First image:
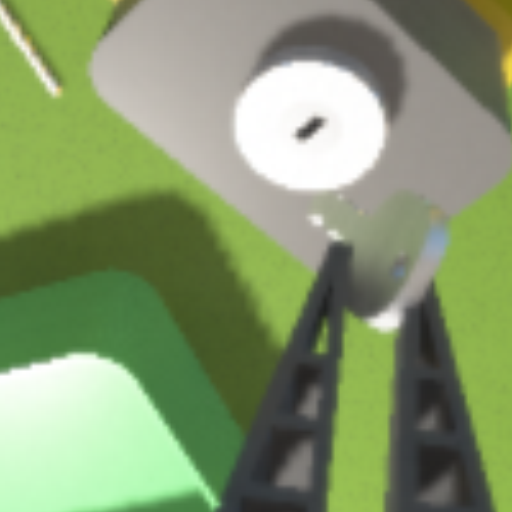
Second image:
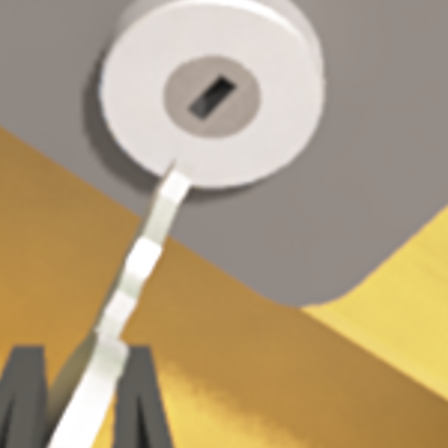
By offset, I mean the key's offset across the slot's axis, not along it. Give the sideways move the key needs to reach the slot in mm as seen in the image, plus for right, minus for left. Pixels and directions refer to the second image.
+3.2 mm
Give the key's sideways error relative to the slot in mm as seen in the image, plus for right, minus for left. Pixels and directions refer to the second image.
-3.2 mm
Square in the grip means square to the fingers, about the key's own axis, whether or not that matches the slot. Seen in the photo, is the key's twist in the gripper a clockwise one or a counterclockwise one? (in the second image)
It's a clockwise twist.
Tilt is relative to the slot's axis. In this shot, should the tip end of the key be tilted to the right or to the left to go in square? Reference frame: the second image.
It should be tilted to the left.
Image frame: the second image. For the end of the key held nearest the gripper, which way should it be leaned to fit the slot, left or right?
right
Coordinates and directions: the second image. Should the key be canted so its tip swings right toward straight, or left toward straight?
Left
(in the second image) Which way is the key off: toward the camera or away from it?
Toward the camera, 2.7 mm.
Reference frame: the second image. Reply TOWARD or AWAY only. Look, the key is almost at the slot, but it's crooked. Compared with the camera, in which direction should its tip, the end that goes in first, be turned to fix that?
AWAY
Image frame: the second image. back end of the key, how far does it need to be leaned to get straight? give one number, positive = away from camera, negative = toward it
-24.2°
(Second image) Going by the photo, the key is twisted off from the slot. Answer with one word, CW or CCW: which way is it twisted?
CCW
